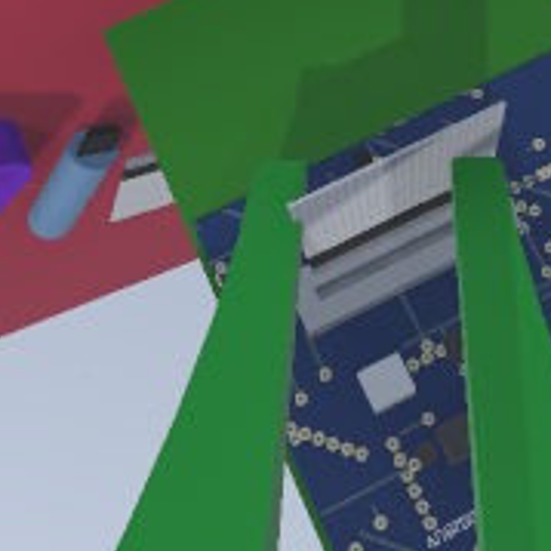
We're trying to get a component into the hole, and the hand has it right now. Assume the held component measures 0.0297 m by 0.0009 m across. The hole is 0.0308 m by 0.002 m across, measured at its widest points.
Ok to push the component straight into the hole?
Yes. It's lined up and straight, so push it straight in.
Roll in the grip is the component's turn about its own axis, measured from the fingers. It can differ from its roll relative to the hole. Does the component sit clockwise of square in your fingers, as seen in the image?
No
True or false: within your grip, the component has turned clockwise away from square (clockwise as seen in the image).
False
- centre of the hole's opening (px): (403, 250)
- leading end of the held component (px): (401, 229)
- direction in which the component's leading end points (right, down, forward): [0.04, 0.42, 0.91]
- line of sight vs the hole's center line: 14°
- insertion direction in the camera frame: [0.04, 0.41, 0.91]
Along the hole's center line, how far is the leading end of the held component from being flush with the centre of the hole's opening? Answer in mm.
Hard to tell from nearly end-on: roughly 2 to 20 mm. A look from the side would settle it.
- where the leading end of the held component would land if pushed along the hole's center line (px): (401, 248)
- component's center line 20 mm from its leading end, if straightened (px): (400, 190)
